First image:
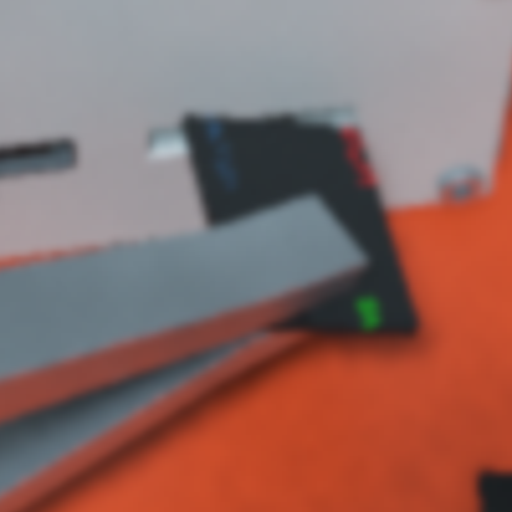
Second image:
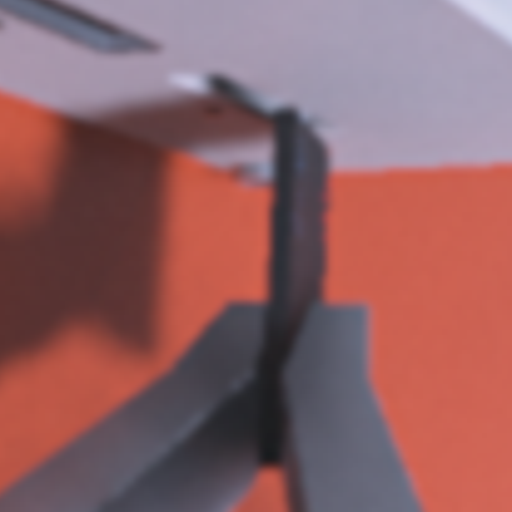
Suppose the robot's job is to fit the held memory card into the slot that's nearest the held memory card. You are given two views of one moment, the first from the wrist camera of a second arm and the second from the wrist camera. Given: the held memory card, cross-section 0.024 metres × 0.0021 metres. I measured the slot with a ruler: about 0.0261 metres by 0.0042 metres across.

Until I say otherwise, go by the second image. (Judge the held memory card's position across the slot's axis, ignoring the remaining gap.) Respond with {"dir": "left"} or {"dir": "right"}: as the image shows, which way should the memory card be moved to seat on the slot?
{"dir": "left"}
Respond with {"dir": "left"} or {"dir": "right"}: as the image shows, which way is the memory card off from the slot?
{"dir": "right"}
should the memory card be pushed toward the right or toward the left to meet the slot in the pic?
toward the left
